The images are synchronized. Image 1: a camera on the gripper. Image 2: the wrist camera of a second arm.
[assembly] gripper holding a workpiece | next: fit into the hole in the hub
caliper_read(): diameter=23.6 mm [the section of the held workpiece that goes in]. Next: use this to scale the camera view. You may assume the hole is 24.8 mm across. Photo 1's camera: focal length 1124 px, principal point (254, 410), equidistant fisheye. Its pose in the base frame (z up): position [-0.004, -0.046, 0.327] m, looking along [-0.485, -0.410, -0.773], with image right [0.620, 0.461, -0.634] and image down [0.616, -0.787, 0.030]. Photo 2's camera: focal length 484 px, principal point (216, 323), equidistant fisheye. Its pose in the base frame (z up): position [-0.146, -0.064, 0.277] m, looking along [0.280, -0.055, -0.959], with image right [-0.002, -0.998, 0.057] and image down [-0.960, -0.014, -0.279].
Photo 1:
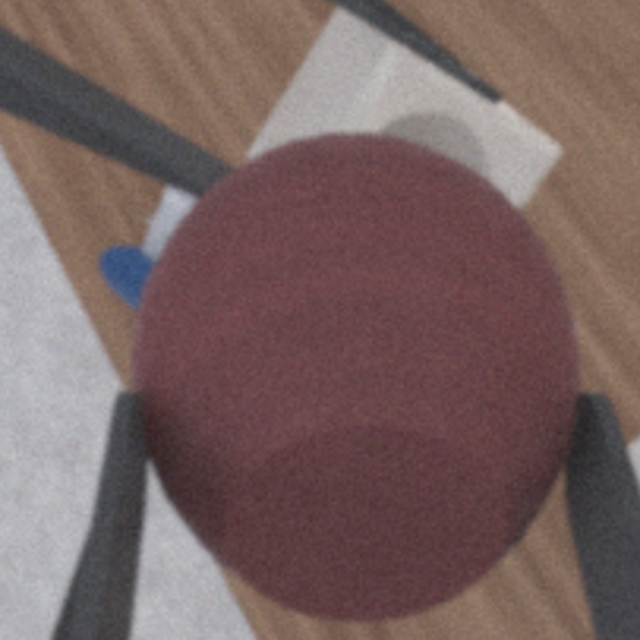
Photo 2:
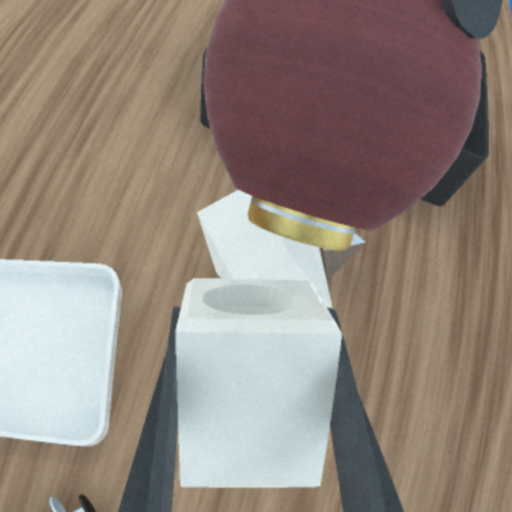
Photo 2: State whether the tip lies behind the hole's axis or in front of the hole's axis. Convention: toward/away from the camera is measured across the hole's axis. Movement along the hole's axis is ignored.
in front

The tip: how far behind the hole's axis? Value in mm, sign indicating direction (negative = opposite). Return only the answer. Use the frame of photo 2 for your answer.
-15

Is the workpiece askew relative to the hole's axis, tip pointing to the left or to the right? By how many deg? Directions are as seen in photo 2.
13° left

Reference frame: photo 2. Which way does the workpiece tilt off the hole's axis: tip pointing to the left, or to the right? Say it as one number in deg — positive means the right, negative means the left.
-13
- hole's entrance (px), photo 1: (424, 179)
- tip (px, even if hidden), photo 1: (343, 220)
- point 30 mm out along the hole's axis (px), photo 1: (473, 240)
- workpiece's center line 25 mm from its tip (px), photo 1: (351, 314)
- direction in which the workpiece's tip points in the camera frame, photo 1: [0.02, -0.65, 0.76]
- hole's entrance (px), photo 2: (249, 298)
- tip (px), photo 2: (297, 232)
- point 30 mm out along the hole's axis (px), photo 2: (252, 183)
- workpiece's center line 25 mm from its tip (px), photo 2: (329, 123)
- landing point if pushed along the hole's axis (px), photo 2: (292, 320)
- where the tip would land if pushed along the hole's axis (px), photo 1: (321, 180)

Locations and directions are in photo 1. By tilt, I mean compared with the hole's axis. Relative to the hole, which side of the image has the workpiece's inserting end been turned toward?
Right

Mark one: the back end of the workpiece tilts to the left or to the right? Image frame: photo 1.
left
